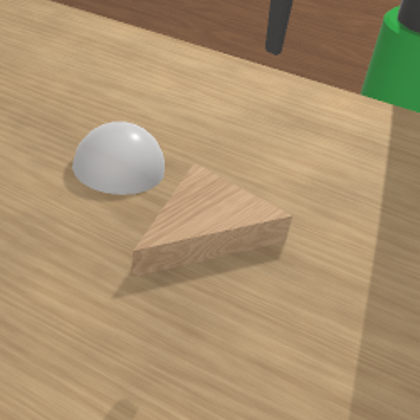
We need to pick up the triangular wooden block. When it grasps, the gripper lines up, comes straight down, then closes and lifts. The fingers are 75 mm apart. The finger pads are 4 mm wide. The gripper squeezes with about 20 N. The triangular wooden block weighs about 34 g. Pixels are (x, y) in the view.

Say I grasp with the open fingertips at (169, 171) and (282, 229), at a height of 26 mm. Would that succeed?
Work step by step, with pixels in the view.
Way in: clear.
Between the pads: nothing. They close 8 mm short of it.
Answer: No.
